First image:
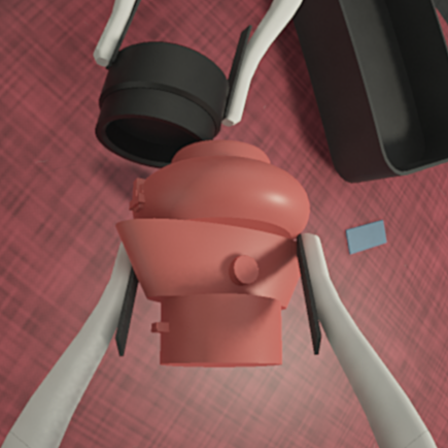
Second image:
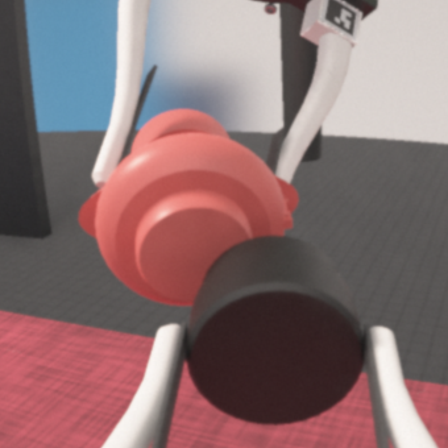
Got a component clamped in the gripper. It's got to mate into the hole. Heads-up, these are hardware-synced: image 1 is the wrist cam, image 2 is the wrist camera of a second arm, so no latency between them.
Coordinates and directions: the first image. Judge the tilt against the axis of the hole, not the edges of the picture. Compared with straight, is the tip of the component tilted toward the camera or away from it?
The tip is tilted 2.3° away from the camera.

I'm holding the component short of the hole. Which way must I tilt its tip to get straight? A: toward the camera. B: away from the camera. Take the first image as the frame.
A

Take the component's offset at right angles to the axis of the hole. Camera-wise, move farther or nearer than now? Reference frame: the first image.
Farther

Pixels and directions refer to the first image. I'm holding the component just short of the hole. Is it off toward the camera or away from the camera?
It's off toward the camera.

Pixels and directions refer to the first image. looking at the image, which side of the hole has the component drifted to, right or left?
right

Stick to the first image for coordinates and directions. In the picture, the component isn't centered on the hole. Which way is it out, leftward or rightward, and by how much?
Rightward, 20.1 mm
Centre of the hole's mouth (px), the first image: (151, 144)
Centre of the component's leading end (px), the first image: (220, 161)
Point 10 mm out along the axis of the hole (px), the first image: (143, 176)
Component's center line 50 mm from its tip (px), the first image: (220, 343)
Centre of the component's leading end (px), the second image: (195, 257)
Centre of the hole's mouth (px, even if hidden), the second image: (272, 300)
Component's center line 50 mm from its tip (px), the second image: (183, 164)
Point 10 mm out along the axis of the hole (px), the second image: (271, 278)
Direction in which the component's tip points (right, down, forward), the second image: [0.19, 0.62, -0.76]
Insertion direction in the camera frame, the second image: [0.04, 0.55, -0.83]
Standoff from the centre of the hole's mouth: 2.4 mm
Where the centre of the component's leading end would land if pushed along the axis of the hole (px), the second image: (195, 262)
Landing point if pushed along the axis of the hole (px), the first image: (222, 154)
